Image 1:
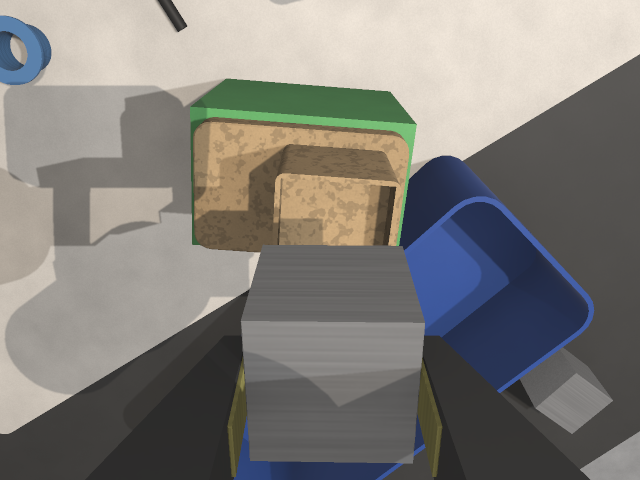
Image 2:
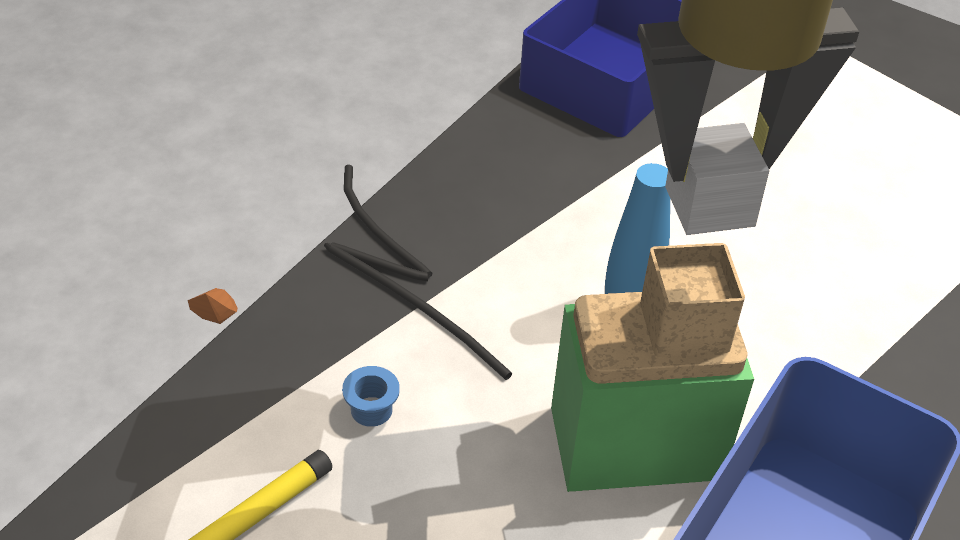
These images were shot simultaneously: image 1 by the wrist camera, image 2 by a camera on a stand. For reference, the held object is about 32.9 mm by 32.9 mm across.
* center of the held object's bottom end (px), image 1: [331, 305]
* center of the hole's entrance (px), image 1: [333, 235]
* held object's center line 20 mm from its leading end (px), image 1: [331, 352]
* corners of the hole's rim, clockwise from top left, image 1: [280, 178], [396, 186], [382, 288], [275, 281]
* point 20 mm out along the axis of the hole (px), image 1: [335, 262]
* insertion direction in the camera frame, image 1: [0.00, -0.39, 0.92]
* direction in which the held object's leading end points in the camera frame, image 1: [0.02, -0.39, 0.92]
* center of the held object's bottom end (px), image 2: [709, 206]
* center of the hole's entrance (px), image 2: [697, 273]
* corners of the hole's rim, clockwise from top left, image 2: [653, 248], [723, 245], [742, 297], [669, 302]
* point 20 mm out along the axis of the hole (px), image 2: [703, 243]
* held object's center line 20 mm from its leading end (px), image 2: [716, 174]
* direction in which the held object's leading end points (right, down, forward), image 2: [-0.02, 0.69, 0.72]
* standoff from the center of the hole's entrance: 44.5 mm
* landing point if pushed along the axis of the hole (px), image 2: [694, 273]
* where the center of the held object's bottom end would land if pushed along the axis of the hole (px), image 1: [329, 236]
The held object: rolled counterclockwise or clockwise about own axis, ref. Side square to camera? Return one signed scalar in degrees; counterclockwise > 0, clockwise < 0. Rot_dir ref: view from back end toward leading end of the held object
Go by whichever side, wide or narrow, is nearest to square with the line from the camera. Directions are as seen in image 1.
-1
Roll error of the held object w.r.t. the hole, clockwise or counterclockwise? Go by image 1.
counterclockwise
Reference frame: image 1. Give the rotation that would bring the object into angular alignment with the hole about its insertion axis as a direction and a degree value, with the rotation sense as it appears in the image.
clockwise 4 deg
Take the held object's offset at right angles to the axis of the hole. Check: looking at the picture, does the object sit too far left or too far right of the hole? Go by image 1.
Too far left
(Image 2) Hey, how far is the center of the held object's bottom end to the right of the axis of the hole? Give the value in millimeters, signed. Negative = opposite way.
-1.3
